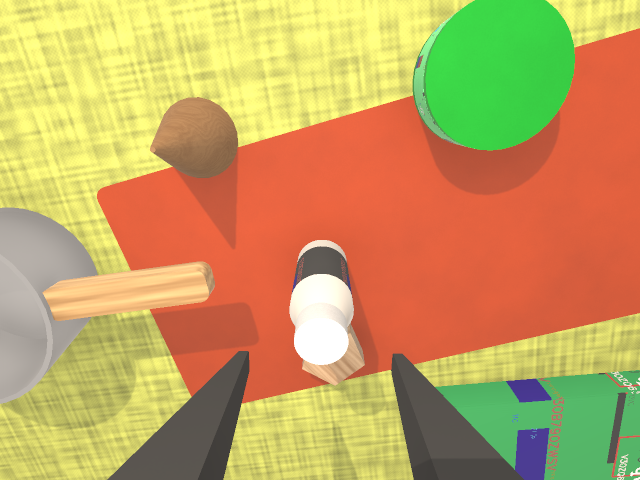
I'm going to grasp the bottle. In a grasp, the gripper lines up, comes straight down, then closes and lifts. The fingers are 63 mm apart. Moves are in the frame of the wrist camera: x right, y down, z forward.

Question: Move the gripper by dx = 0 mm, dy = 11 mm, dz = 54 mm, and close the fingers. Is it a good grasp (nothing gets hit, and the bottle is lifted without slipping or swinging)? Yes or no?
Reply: No

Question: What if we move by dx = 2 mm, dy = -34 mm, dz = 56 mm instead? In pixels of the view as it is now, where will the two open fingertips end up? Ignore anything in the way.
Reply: [269, 272] and [376, 274]

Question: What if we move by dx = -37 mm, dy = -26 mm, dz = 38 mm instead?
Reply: [193, 289] and [310, 291]

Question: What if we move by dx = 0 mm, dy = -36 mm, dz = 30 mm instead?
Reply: [259, 272] and [380, 274]

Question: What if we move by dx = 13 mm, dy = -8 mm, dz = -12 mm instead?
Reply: [274, 349] and [428, 351]

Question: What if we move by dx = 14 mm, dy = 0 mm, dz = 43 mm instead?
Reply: [288, 335] and [402, 337]

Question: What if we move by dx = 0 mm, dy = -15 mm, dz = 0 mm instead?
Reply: [249, 326] and [391, 328]

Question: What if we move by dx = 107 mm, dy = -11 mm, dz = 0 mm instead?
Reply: [492, 333] and [635, 336]

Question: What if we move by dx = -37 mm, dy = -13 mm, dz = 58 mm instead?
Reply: [205, 307] and [311, 308]
